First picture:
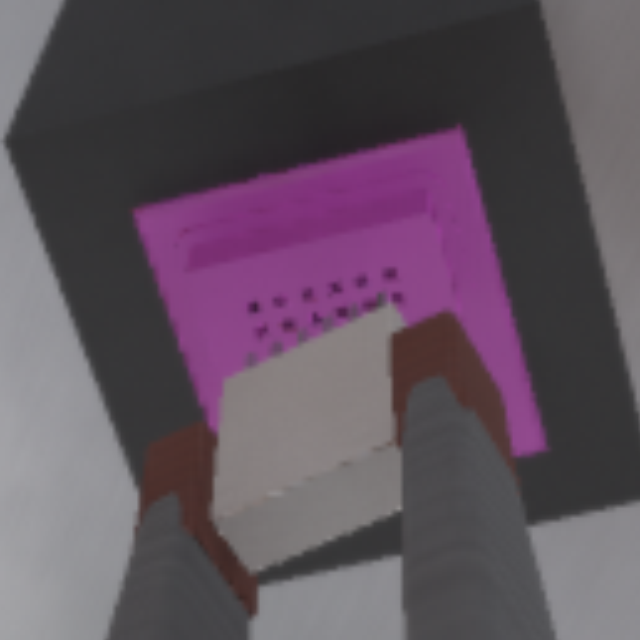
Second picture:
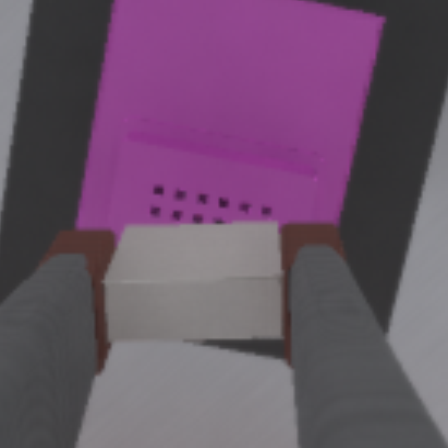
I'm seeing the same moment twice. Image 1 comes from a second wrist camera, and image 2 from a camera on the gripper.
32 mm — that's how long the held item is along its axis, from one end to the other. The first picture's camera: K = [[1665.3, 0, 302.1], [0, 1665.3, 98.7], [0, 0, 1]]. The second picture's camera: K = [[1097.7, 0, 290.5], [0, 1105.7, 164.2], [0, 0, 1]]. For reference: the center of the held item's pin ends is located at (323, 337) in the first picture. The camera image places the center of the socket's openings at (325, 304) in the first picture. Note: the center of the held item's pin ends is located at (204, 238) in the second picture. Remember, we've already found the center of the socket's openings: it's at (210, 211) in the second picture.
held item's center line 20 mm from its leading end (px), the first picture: (323, 438)
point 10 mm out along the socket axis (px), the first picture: (325, 346)
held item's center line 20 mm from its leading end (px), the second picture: (198, 280)
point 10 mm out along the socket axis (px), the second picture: (207, 230)
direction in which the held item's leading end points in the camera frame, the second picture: [-0.04, -0.21, 0.98]
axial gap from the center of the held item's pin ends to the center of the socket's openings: 10.0 mm
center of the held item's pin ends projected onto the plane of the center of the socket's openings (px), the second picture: (208, 218)
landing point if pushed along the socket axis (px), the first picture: (323, 295)
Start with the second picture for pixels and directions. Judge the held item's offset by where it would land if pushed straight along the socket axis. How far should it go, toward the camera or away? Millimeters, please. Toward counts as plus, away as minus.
+1.2 mm
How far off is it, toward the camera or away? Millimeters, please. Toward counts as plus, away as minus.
-1.2 mm
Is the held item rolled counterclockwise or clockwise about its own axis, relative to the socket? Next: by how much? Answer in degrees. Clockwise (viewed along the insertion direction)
13 degrees counterclockwise
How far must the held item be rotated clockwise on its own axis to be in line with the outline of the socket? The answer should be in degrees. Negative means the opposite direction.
13
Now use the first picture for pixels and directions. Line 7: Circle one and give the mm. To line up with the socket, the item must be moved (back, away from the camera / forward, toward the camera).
Back, away from the camera, 1.2 mm
